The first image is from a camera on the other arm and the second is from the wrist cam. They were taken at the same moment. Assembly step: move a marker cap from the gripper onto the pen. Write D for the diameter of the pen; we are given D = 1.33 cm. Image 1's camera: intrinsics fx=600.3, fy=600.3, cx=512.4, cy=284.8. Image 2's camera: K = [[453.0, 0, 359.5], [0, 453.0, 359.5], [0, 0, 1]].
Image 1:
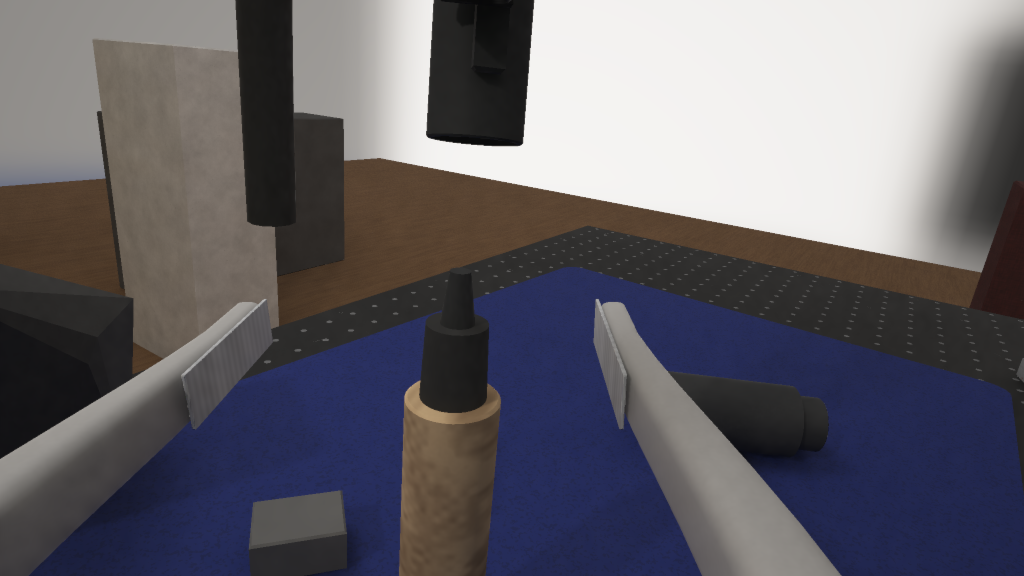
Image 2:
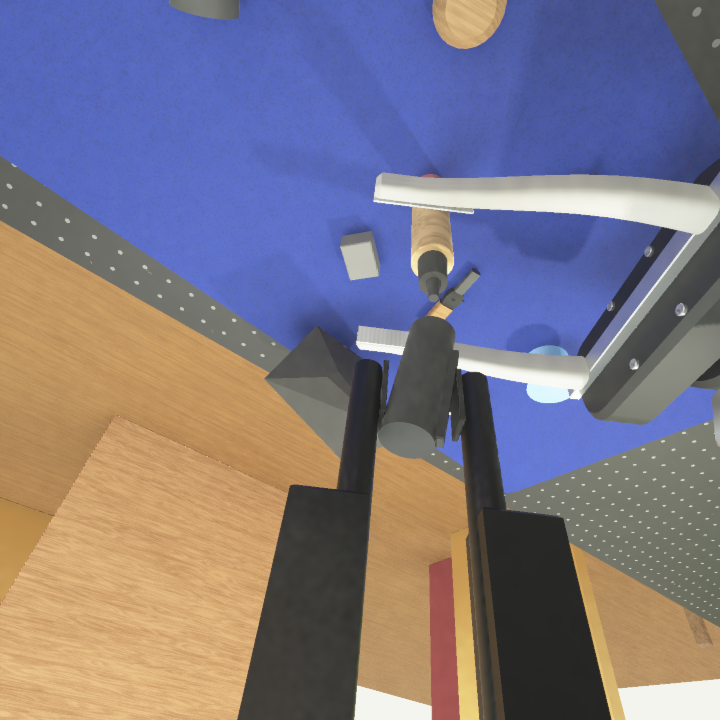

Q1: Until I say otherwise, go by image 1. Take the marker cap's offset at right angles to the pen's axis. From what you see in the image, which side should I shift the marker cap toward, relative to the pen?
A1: The left
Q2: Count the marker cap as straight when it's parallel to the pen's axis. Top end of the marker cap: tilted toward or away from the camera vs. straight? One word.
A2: away
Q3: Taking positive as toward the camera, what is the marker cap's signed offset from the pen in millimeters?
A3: -1.1 mm
